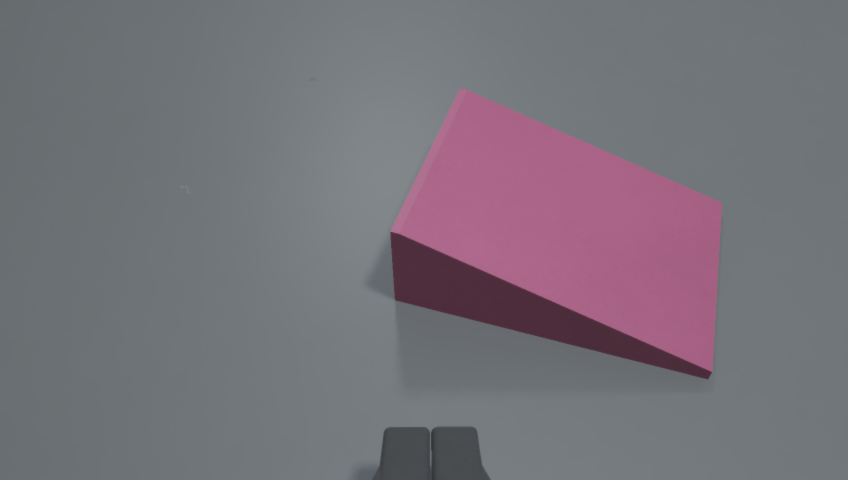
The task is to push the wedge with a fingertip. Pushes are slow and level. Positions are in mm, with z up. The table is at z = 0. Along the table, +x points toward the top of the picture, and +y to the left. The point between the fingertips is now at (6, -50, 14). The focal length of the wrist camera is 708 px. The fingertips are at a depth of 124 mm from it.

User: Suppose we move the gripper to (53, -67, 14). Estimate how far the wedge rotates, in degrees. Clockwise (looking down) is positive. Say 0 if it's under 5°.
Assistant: 0

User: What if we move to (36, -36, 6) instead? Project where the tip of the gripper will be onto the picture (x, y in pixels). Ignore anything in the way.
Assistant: (364, 359)
